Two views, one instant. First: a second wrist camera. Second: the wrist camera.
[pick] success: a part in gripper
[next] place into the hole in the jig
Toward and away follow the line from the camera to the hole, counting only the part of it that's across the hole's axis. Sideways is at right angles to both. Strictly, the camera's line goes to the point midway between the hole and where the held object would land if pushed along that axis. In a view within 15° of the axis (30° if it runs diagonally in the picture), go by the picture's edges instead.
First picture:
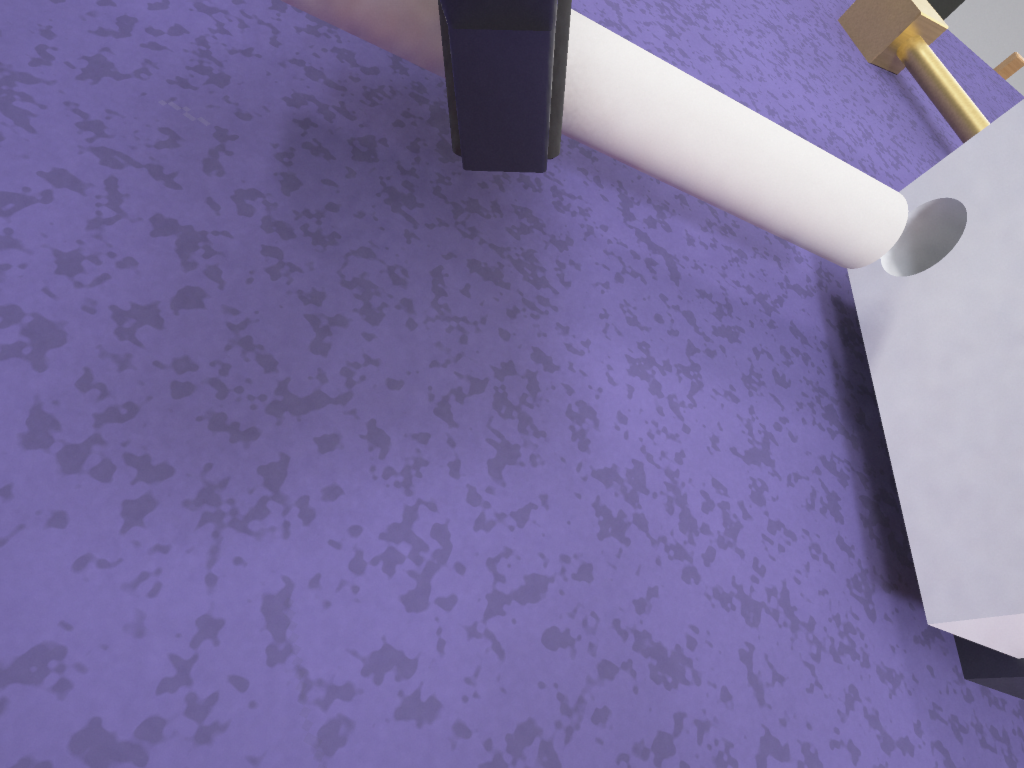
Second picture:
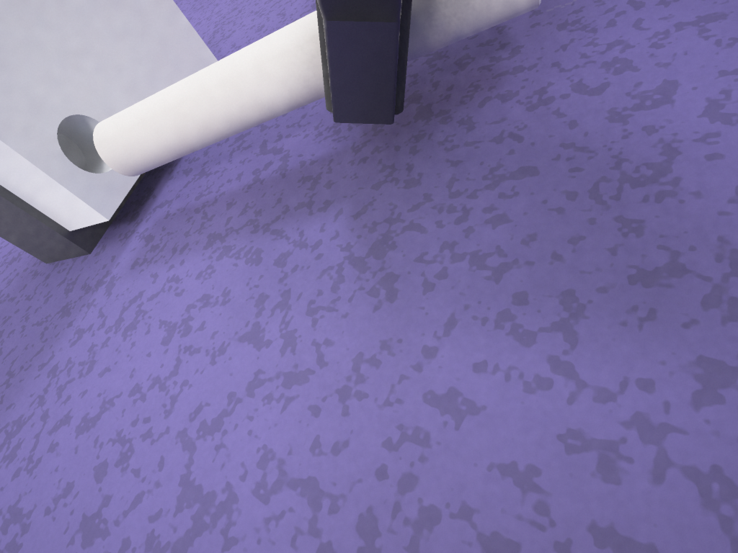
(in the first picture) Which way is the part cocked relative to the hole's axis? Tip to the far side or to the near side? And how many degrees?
far side, 6°

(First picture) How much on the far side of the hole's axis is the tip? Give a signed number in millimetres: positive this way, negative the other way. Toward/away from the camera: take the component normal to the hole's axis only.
1.6

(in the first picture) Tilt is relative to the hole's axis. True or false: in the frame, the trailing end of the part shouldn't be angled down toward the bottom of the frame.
True

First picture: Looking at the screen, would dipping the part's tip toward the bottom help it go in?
Yes

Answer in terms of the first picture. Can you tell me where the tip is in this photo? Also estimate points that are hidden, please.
[866, 229]

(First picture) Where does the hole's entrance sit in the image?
[921, 237]

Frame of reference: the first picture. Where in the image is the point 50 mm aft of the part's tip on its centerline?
[605, 95]

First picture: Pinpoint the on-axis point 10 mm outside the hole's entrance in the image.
[876, 209]

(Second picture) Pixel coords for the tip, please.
[121, 148]

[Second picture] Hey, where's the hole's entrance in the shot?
[89, 144]

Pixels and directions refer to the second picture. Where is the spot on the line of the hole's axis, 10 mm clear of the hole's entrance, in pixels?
[115, 133]

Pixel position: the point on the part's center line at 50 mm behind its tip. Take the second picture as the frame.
[301, 64]

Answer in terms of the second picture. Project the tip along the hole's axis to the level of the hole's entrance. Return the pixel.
[102, 156]

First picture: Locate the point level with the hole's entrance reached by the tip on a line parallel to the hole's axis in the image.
[900, 250]
